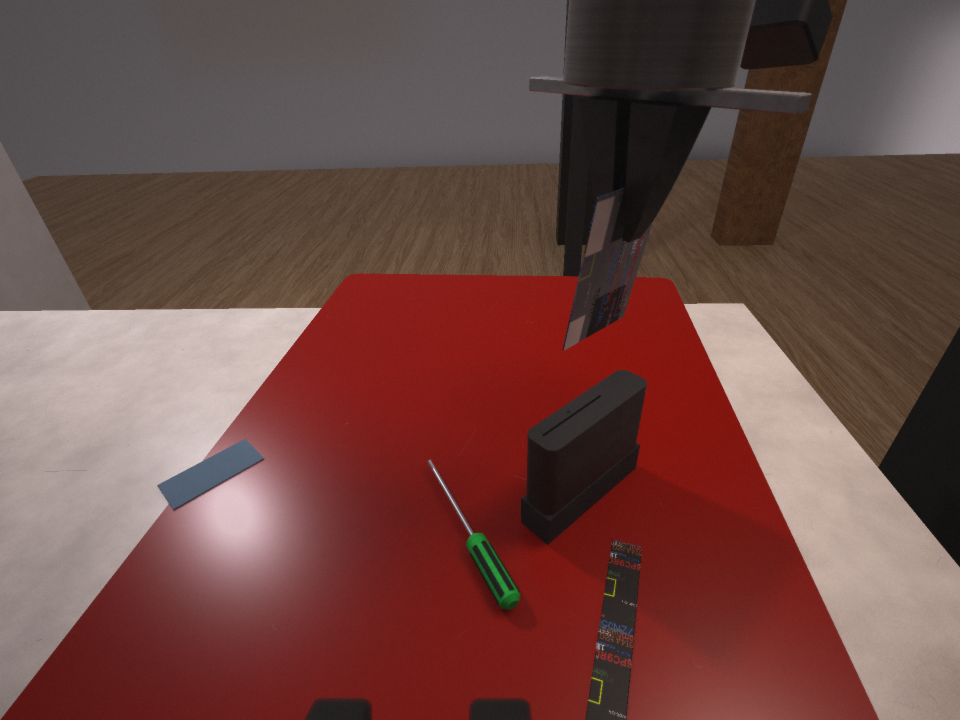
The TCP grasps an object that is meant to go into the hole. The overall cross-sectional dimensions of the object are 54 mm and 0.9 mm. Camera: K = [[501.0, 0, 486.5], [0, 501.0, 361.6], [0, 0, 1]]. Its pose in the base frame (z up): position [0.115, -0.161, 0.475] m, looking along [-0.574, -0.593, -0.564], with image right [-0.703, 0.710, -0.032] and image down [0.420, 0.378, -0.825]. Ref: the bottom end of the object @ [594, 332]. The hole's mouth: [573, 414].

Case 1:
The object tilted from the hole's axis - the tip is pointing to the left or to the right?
Left
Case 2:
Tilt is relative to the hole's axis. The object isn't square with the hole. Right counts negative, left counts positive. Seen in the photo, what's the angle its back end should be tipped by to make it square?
7°
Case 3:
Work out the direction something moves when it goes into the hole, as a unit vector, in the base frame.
[0.00, 0.00, -1.00]
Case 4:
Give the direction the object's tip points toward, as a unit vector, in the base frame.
[0.00, -0.15, -0.99]
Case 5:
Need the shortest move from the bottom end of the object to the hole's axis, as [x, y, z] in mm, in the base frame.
[13.1, -0.9, 0.0]
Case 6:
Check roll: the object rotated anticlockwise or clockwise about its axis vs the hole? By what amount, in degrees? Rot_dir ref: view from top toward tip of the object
0 degrees
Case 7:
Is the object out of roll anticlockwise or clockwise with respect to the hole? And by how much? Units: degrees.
0 degrees
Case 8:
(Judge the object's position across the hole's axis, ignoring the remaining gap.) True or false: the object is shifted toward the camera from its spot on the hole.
False
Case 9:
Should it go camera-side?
Yes.
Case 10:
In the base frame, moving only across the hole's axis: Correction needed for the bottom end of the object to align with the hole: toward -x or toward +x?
+x
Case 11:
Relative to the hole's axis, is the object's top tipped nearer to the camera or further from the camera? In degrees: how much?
5 degrees nearer
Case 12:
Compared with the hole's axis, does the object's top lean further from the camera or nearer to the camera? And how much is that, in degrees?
5 degrees nearer
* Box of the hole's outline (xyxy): [542, 395, 600, 435]
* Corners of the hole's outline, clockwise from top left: [542, 434], [598, 395], [600, 396], [544, 435]
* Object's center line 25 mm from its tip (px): [604, 296]
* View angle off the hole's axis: 50 degrees
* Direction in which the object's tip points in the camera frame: [-0.07, 0.75, 0.65]
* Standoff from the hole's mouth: 54 mm
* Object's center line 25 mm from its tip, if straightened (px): [598, 293]
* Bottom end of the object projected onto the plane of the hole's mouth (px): [586, 405]
